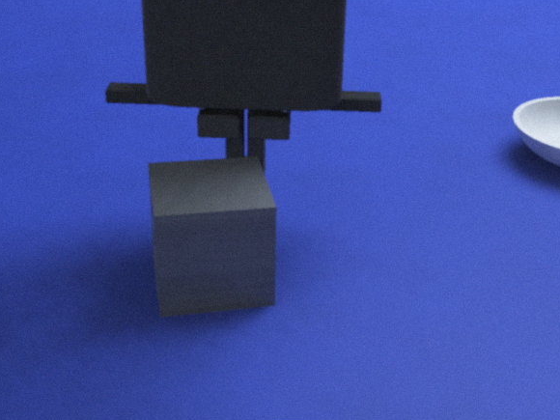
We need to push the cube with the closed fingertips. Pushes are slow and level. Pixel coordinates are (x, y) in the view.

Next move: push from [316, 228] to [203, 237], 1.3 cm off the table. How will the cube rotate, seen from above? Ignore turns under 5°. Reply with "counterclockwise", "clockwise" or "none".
counterclockwise
